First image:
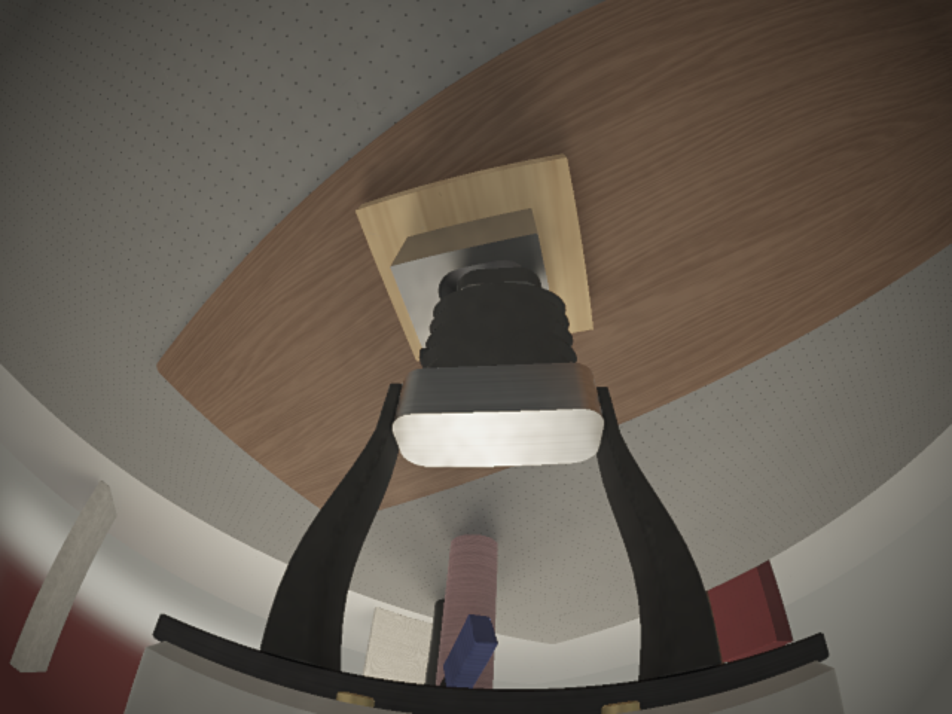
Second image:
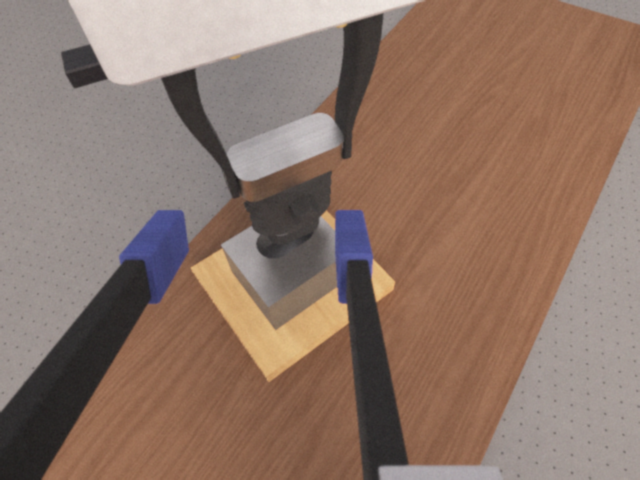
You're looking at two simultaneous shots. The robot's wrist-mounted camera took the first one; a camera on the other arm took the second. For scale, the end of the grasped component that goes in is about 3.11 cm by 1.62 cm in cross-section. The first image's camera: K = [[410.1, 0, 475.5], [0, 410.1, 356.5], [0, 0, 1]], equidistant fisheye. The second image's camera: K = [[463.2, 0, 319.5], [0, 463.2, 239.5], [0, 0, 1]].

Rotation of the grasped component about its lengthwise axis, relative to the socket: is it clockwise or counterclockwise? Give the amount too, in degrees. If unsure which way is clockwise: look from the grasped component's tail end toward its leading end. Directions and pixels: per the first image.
Clockwise, 9.5°
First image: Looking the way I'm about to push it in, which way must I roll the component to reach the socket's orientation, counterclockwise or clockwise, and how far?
Counterclockwise, 9.5°.
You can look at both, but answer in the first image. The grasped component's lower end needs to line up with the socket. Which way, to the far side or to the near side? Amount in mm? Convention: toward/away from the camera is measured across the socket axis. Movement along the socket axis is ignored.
Far side, 2.4 mm
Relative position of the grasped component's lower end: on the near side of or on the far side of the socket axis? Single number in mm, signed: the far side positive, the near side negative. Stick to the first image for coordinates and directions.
-2.4
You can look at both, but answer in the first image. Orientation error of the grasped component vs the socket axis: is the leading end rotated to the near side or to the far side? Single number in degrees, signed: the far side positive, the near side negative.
-4.4
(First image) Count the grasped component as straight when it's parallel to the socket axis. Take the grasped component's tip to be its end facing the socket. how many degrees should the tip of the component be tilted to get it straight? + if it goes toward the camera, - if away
-4.4°
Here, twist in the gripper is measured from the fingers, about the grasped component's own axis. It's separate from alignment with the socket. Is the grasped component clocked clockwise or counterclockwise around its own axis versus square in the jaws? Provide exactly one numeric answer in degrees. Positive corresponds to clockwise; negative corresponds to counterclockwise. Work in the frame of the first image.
-3.9
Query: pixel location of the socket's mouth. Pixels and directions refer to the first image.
(483, 288)
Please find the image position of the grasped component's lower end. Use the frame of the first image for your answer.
(499, 286)
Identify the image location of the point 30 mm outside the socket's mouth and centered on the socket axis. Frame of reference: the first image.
(480, 332)
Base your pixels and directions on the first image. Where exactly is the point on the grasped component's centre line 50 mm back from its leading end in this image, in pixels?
(498, 382)
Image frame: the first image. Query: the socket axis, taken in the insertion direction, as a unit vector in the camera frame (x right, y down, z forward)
[0.06, -0.60, 0.80]
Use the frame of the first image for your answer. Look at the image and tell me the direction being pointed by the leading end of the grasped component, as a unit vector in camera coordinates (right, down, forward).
[0.05, -0.66, 0.75]
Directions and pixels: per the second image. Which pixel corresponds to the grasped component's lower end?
(293, 227)
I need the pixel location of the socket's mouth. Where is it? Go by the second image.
(285, 235)
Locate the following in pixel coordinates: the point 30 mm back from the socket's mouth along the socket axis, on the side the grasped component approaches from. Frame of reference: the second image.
(279, 203)
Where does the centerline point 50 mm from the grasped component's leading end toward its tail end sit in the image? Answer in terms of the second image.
(288, 173)
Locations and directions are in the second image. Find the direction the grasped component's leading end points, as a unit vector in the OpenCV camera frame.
[-0.01, 0.48, 0.88]
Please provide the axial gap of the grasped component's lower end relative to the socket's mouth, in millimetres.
2.0 mm
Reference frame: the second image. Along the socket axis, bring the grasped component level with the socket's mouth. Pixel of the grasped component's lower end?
(293, 229)
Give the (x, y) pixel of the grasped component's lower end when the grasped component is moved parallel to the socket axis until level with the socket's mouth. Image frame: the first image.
(499, 283)
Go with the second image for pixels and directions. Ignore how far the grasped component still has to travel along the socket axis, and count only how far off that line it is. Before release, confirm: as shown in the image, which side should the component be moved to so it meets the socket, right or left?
Left
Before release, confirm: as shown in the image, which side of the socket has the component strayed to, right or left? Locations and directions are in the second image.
Right
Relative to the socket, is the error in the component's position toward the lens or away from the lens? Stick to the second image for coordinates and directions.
Away from the lens
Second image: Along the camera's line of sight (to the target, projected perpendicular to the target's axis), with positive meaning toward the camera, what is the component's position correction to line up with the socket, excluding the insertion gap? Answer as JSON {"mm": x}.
{"mm": 3.5}
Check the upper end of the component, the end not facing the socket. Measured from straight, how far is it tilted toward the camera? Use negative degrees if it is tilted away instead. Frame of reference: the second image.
4.2°
